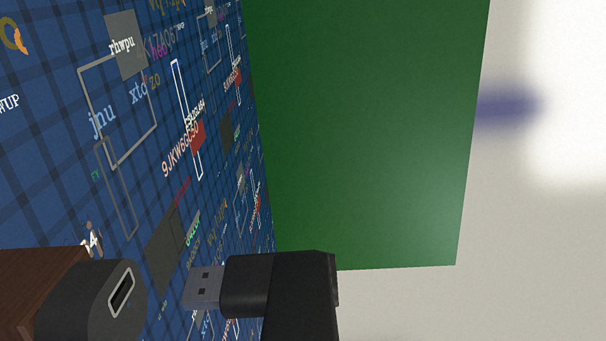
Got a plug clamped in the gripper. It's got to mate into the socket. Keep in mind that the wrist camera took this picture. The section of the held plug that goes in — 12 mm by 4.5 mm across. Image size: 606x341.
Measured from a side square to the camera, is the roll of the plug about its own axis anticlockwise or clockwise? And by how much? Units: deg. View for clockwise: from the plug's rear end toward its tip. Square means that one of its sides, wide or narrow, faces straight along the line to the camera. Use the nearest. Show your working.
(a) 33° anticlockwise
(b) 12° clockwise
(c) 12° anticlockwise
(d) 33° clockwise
Across its tip, its midline runs from (182, 307) to (191, 271)
Square to the camera, that would run from (186, 310) to (187, 267)
So it's rolled about 33° clockwise
Final answer: d
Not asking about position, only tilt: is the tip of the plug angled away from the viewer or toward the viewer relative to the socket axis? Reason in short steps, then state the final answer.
If it were straight, the plug would be seen about 70° from end-on
It's seen about 68° from end-on
Its rear end leans 70 - 68 = 2° toward the viewer, so its tip points away from the viewer
Final answer: away
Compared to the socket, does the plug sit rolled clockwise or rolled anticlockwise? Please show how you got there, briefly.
Across its tip, its midline runs from (182, 307) to (191, 271)
Matched to the socket, that would run from (180, 304) to (193, 274)
So it's rolled about 14° anticlockwise
Final answer: anticlockwise
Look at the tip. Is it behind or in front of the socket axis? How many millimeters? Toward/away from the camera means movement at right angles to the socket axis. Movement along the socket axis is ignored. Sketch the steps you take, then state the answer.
Tip at (187, 288), socket at (122, 291)
Gap along the axis ≈ 20.4 mm
Pushed straight in, it lands at (120, 291)
Its miss has a component of 1.8 px toward the viewer
Scale that way ≈ 1.75 px/mm
Offset = 1.8 / 1.75 = 1.0 mm
Final answer: 1.0 mm in front
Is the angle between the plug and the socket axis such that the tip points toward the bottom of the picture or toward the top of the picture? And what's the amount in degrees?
1° down
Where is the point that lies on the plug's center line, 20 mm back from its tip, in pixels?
(253, 284)
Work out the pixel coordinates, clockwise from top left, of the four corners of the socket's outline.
(128, 270), (133, 282), (115, 314), (109, 301)
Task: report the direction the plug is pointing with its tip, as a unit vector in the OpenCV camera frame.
[-0.99, 0.09, 0.09]
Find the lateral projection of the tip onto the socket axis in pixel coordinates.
(188, 288)
